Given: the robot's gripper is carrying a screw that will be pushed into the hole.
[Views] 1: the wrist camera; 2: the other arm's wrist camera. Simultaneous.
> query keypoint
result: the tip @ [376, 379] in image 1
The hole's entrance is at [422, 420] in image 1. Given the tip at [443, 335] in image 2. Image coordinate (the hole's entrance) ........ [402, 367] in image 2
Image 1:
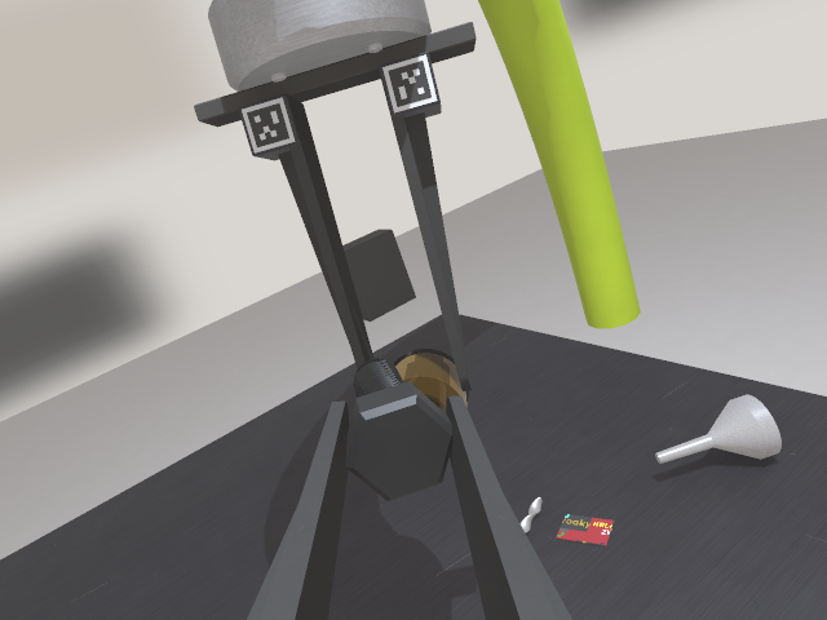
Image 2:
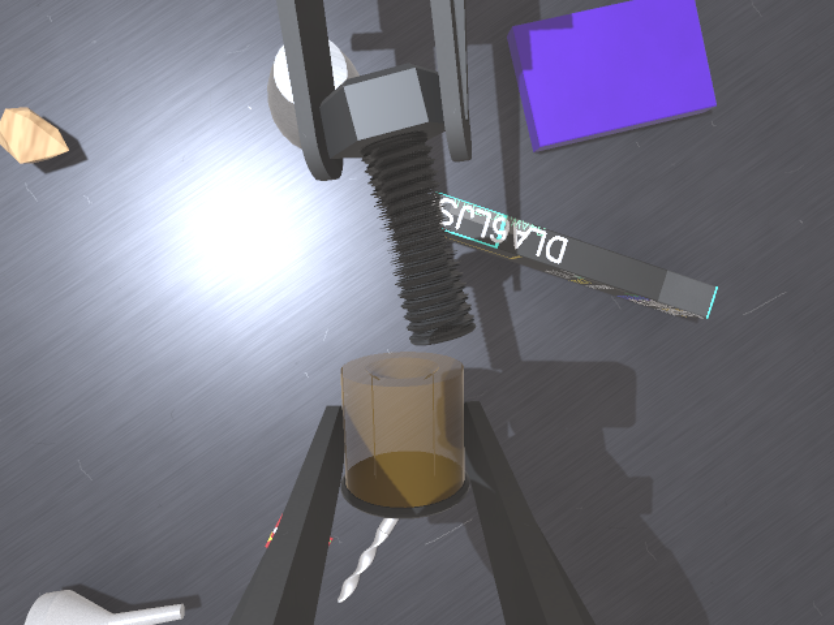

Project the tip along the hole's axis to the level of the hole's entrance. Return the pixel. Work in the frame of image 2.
[444, 394]

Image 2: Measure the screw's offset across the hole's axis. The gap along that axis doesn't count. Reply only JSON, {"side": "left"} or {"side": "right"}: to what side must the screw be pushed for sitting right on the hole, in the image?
{"side": "left"}

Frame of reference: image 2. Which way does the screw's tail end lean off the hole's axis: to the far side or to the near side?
far side

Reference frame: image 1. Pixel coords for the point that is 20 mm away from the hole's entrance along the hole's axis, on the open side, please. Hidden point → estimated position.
[420, 443]

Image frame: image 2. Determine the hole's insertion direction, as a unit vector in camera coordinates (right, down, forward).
[0.02, 0.98, 0.19]

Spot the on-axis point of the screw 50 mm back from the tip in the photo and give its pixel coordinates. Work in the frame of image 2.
[387, 115]

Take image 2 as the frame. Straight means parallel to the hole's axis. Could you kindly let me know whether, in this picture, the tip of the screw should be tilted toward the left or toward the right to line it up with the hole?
The tip should be tilted toward the left.

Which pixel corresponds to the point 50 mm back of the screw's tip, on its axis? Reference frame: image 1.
[398, 440]

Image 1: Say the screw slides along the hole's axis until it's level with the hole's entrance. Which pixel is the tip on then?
[380, 367]

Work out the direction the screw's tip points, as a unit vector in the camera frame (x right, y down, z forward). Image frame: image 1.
[-0.17, -0.20, 0.96]

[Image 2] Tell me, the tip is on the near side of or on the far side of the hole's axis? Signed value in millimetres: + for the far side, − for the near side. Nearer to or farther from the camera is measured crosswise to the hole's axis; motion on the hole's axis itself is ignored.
-22.8

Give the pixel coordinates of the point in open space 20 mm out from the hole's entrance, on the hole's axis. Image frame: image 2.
[400, 294]

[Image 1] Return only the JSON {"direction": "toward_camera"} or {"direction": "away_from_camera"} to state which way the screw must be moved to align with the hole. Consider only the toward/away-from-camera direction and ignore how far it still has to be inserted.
{"direction": "away_from_camera"}

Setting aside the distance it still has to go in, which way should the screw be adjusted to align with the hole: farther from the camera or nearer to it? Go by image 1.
Farther

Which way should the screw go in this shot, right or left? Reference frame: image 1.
It should go right.

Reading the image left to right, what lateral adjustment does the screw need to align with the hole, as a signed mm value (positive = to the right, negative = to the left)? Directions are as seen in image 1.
+19.2 mm
